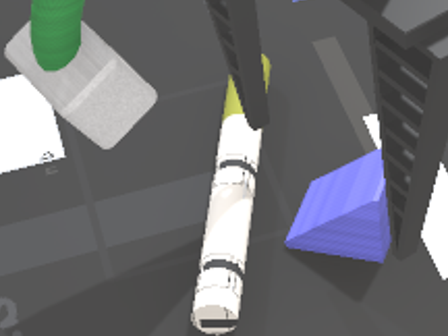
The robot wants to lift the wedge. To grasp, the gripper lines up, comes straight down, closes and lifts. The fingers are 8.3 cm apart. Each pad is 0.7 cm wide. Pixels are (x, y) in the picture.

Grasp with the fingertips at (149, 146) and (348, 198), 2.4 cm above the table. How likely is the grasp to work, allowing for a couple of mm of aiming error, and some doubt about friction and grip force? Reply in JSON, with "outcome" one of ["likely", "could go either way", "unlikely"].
{"outcome": "unlikely"}
